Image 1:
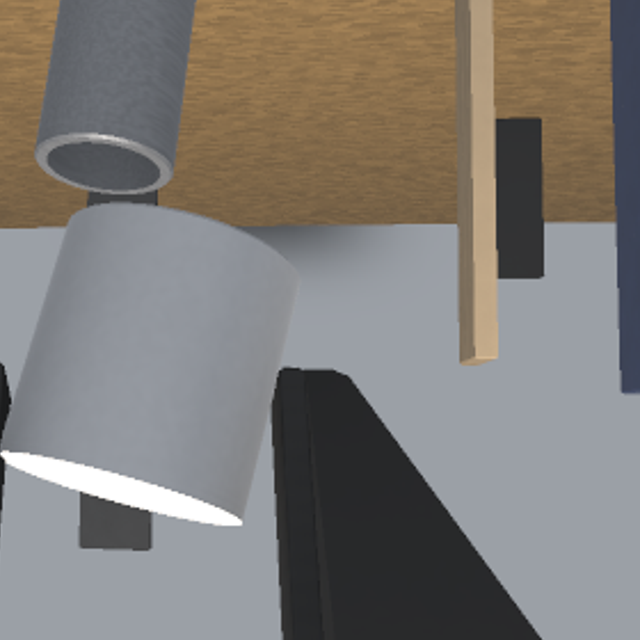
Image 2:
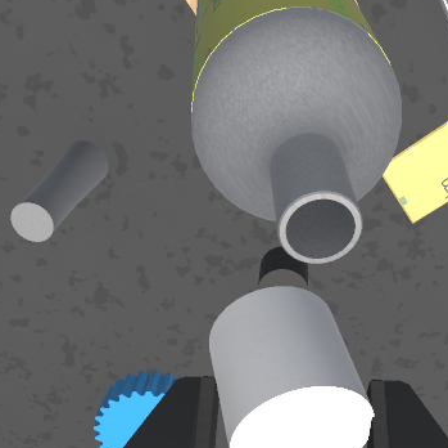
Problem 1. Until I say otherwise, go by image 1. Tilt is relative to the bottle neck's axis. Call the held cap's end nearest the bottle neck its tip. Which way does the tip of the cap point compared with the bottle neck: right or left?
Right

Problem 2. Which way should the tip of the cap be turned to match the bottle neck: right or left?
Left

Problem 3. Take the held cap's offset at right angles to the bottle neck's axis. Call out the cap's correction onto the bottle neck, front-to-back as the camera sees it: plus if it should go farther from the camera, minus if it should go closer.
+10 mm

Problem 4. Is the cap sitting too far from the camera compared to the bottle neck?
No

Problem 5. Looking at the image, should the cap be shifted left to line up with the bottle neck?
Yes

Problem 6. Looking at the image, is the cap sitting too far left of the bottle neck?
No

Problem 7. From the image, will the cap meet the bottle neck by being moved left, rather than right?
Yes
